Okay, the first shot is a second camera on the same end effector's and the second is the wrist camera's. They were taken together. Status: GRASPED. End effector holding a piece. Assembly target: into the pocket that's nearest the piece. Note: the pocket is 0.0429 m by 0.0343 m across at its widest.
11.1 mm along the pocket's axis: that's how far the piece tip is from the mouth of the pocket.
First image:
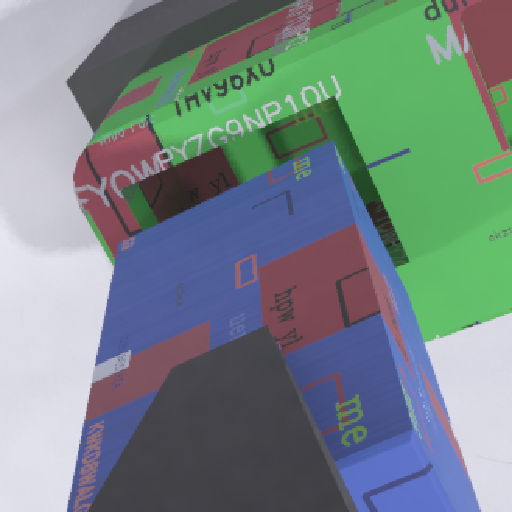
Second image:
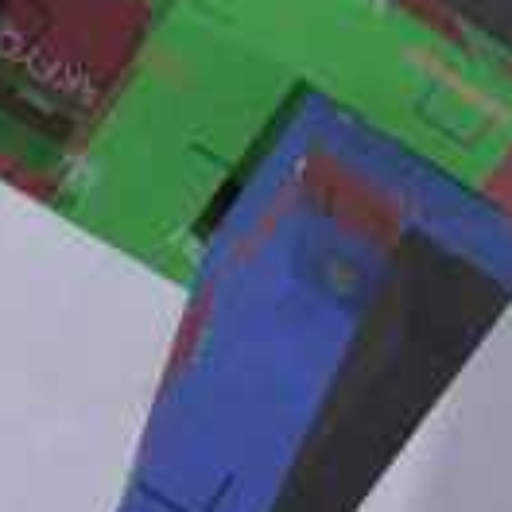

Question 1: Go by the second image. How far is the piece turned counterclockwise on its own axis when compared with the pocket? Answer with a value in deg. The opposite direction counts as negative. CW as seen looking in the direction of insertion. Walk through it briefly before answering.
Across its tip, its midline runs from [262, 169] to [458, 295]
Matched to the pocket, that would run from [263, 168] to [456, 297]
So it's rolled about 1° counterclockwise
Final answer: +1
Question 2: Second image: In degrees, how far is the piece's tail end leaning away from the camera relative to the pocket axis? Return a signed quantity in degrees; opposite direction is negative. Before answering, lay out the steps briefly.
If it were straight, the piece would be seen about 24° from end-on
It's seen about 18° from end-on
Its tail end leans 24 - 18 = 6° closer to the camera, so its tip points farther from the camera
Final answer: -6
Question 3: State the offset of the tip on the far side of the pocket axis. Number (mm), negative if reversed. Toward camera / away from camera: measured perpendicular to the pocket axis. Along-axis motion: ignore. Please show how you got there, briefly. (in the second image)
The second image: tip at [361, 233], pocket at [344, 220]
The first image: tip at [264, 267], pocket at [264, 225]
Let g be the gap along the axis, d the offset away from the second image's camera, and s the offset to the right in the second image
s ≈ 2.5 mm
In the second image it looks 2.6 mm out along the axis: 0.4 g + 0.92 d - 0.01 s = 2.6
In the first image it looks 7.1 mm out along the axis: 0.4 g - 0.18 d + 0.9 s = 7.1
Solving: g = 11.2 mm, d = -2.0 mm
Final answer: -2.0
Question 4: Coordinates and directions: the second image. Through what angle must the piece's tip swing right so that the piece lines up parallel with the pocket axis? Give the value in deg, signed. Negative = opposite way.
-2
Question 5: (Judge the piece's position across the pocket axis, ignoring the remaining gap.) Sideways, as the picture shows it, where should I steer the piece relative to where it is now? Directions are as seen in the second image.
Further left
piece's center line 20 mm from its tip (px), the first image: [269, 321]
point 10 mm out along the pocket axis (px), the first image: [260, 248]
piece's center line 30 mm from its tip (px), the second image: [363, 299]
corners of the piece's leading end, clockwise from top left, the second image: [314, 93], [511, 223], [406, 366], [211, 243]
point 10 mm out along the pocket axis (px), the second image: [347, 244]
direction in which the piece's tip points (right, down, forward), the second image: [-0.04, -0.21, 0.98]
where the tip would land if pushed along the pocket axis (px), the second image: [357, 207]
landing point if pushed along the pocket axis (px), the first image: [269, 241]
